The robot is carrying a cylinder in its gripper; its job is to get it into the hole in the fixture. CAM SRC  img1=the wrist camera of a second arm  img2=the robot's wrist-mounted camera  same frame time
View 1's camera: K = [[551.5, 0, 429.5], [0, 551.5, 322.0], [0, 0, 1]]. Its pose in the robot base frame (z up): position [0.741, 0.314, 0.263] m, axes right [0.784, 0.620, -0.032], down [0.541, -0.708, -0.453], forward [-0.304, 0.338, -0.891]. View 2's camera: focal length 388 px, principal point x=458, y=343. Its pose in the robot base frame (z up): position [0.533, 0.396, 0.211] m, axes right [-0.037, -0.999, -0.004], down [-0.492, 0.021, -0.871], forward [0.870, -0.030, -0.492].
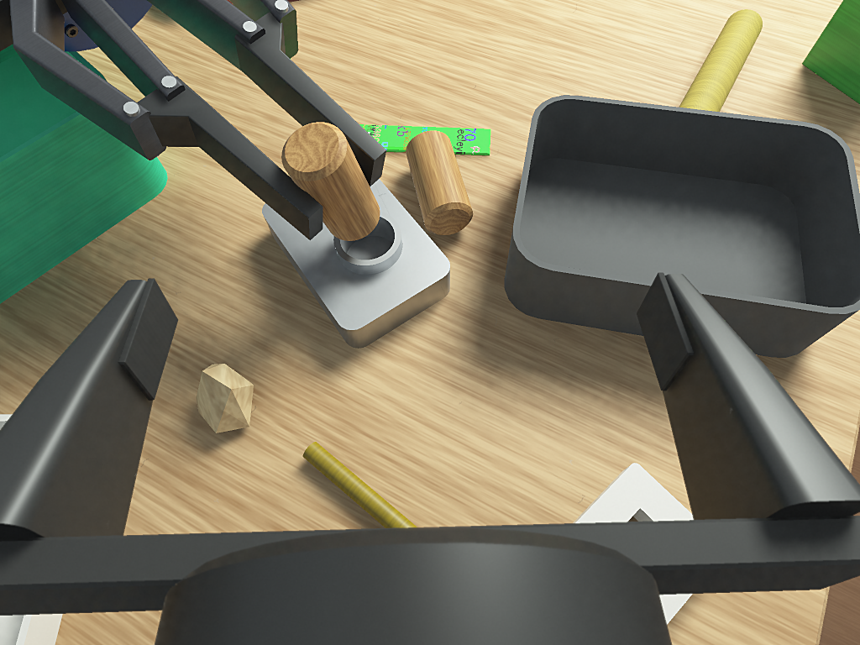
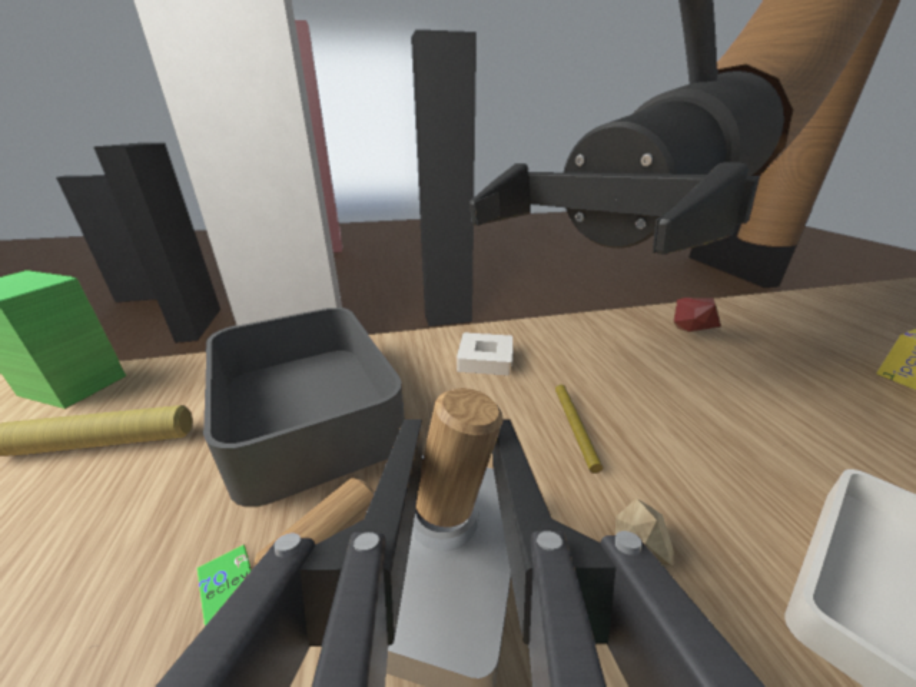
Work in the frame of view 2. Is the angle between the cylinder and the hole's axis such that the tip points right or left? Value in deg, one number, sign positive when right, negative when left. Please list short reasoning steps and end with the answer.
Tip at x=443, y=503
30 mm back along its center line: x=459, y=444
If it were straight, that would be at x=441, y=443
The difference has a component of 18.4 px right
At about 3.0 px/mm, that's 18.4 / 3.0 = 6.1 mm
Its rear end leans asin(6.1 / 30) = 12° that way, so its tip points left
Answer: -12

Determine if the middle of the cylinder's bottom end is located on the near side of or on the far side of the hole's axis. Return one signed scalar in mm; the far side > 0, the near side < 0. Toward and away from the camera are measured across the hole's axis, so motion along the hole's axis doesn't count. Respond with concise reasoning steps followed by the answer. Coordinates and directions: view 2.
View 2: tip at x=443, y=503, hole at x=443, y=506
View 1: tip at x=354, y=218, hole at x=367, y=236
Let g be the gap along the axis, d the offset away from view 2's camera, and s the offset to the right in view 2
s ≈ 0.0 mm
In view 2 it looks 0.9 mm out along the axis: 0.61 g + 0.79 d = 0.9
In view 1 it looks 8.3 mm out along the axis: 0.6 g - 0.62 d - 0.51 s = 8.3
Solving: g = 8.3 mm, d = -5.3 mm
Answer: -5.3
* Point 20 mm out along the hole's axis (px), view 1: x=360, y=205
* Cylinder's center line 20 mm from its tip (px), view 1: x=338, y=191
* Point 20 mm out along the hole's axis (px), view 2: x=442, y=470
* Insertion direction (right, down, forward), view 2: [0.00, 0.87, 0.49]
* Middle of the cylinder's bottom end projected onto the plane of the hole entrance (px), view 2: x=443, y=518
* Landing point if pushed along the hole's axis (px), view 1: x=357, y=230

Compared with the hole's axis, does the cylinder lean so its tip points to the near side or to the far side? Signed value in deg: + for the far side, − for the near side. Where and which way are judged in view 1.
+7

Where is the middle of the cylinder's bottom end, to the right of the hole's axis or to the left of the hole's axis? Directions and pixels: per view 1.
Left

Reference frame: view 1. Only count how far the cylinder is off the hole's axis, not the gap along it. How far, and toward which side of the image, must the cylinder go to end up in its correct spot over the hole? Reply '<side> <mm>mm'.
right 3.3mm

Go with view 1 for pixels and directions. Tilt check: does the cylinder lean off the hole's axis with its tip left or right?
Right

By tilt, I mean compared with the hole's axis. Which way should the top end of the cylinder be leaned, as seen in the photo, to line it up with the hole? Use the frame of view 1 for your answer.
Right
